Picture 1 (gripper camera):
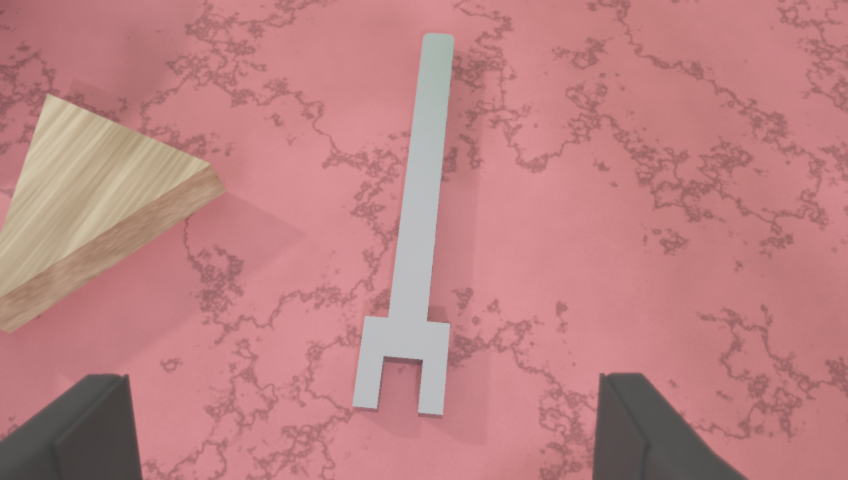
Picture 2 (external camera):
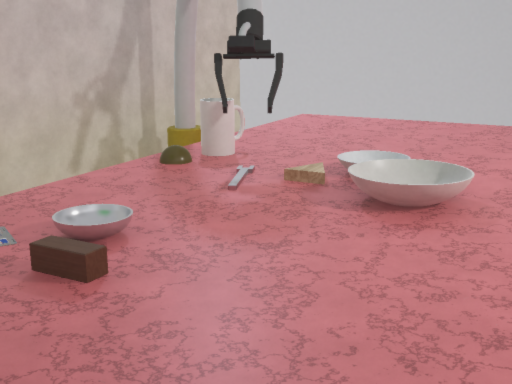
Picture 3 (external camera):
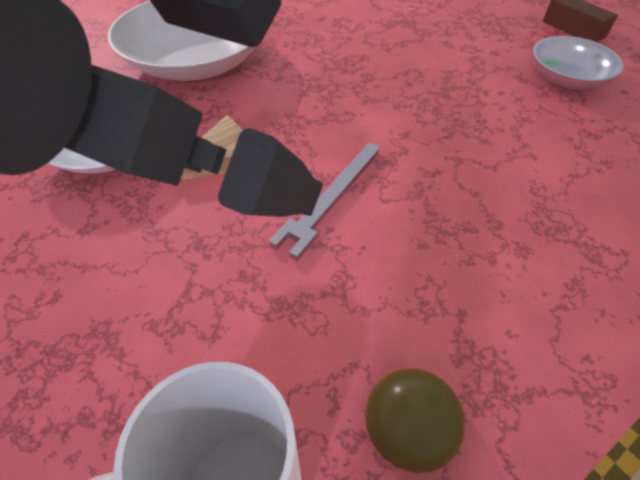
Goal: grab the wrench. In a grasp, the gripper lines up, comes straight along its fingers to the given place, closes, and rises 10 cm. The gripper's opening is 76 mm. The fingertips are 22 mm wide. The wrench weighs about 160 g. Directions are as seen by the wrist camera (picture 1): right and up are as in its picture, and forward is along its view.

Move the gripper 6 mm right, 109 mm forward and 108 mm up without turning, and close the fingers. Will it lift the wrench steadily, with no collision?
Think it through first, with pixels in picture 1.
Open fingertips: (301, 18) and (525, 17)
Their height above the table: 57 mm
Way in: clear.
Between the pads: nothing. They close 54 mm short of it.
Answer: No.
